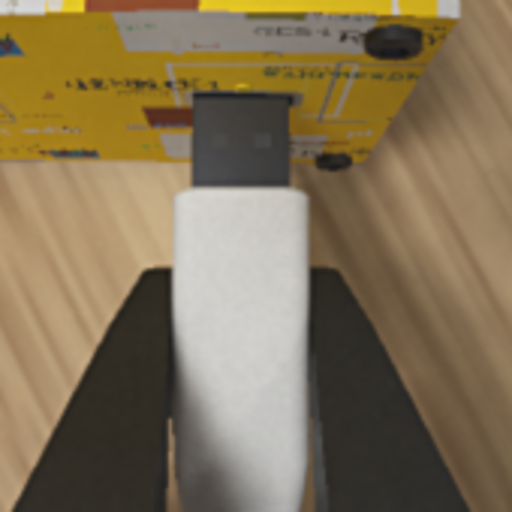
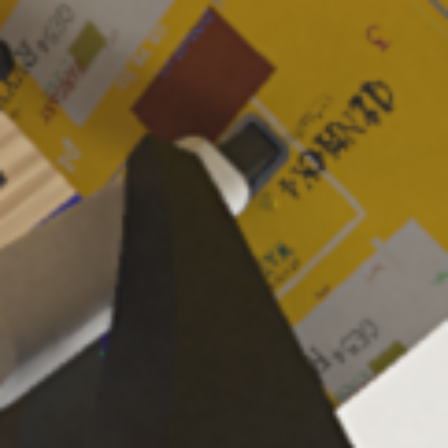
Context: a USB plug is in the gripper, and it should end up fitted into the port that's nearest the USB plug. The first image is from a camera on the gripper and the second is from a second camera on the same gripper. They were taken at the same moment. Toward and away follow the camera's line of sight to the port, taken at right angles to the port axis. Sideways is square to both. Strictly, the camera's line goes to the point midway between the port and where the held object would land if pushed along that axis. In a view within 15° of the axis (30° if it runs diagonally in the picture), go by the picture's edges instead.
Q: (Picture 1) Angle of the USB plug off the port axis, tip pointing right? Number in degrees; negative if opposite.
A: -1

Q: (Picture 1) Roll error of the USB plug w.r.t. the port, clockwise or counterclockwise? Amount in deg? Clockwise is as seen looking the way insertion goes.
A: 0°
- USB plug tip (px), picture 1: (240, 100)
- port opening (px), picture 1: (242, 99)
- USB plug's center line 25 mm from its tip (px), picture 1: (240, 300)
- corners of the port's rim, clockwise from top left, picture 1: (191, 93), (294, 94), (292, 105), (193, 104)
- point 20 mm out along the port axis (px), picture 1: (241, 257)
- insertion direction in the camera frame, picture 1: [0.01, -0.99, 0.15]
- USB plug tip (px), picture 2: (236, 169)
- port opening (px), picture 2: (236, 169)
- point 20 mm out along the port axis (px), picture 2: (148, 229)
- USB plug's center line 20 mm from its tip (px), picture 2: (148, 230)
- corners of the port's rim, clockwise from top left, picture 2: (251, 119), (283, 151), (221, 218), (192, 187)
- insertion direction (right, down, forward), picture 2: [0.55, -0.28, 0.79]
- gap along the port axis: 0.2 mm
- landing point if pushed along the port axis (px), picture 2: (237, 168)
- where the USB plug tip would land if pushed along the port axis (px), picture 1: (240, 99)
